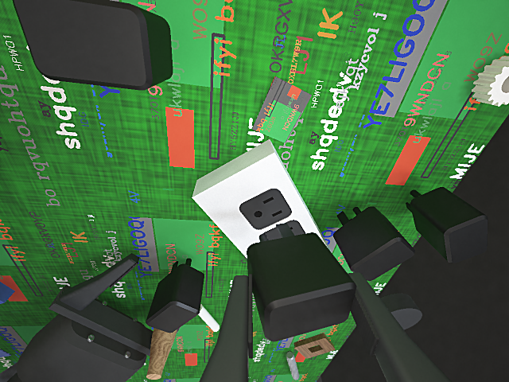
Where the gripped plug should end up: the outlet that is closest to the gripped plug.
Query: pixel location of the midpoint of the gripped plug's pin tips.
(272, 234)

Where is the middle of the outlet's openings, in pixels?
(265, 210)

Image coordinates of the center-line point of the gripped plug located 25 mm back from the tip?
(288, 267)

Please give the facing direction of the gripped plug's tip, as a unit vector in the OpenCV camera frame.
[-0.24, -0.45, 0.86]

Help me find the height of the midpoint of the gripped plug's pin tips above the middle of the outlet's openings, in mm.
22.8 mm

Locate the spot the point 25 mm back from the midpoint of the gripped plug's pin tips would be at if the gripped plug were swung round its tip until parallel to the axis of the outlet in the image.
(279, 271)

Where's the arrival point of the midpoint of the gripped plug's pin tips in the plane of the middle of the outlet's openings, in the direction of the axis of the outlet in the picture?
(267, 210)

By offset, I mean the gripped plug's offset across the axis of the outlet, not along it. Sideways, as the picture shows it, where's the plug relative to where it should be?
Too far right

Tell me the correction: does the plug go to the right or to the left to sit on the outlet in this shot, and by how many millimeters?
To the left, 1.0 millimeters

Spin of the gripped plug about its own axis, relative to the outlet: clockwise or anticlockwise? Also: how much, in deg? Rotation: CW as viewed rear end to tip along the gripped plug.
Clockwise, 28.8°

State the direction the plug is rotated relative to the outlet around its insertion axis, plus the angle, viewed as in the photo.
clockwise, 28.8°

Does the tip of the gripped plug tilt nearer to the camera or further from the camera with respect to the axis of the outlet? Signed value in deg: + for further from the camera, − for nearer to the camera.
3.1

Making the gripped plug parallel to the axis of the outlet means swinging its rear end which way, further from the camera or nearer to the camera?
Further

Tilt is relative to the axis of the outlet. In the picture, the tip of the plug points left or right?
left

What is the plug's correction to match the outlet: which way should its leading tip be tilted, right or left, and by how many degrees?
Right, 10.3 degrees

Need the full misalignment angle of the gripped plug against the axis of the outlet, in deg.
10.8°
